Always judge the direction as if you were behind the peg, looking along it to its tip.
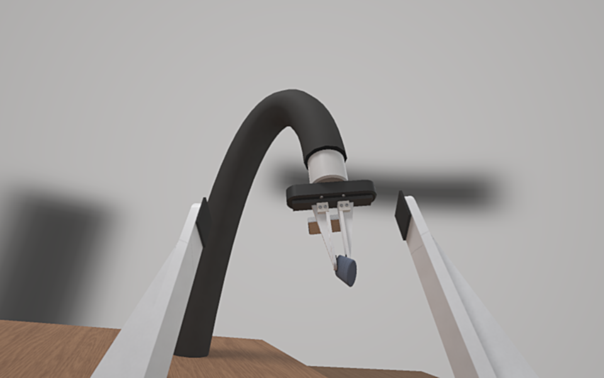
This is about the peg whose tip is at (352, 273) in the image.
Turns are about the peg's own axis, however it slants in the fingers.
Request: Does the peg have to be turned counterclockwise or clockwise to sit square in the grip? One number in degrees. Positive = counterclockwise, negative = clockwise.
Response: -12
